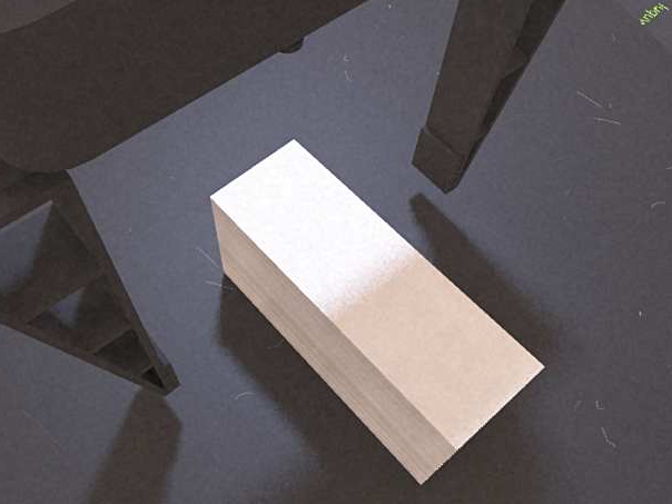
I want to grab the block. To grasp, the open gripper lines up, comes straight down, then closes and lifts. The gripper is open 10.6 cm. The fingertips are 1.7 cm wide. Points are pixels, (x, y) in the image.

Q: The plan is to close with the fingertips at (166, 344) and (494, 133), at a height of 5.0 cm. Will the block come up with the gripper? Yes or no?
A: No
